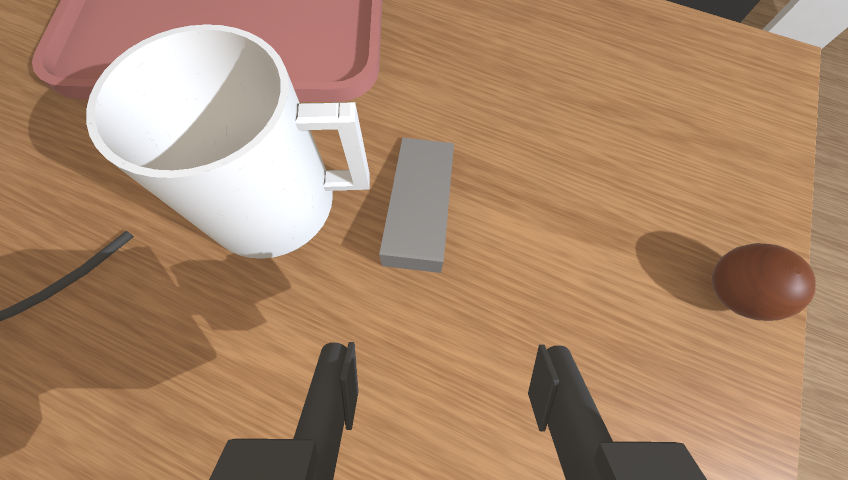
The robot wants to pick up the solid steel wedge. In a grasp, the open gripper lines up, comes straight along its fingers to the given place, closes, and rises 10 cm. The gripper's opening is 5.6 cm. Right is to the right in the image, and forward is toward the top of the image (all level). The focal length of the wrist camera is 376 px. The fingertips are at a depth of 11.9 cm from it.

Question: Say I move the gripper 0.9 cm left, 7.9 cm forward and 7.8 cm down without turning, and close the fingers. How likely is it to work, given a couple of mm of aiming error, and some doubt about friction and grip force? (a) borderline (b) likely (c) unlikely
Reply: a
